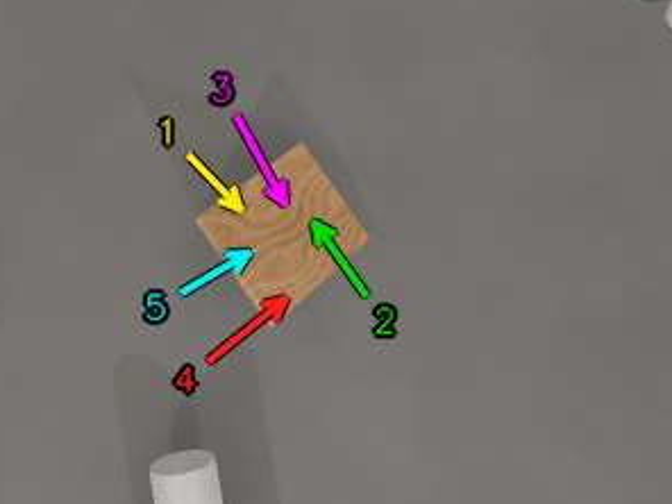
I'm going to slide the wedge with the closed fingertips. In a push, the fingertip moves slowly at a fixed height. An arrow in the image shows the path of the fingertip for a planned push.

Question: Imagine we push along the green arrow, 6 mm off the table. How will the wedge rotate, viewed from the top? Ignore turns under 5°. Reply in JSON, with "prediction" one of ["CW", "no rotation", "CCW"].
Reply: {"prediction": "CCW"}
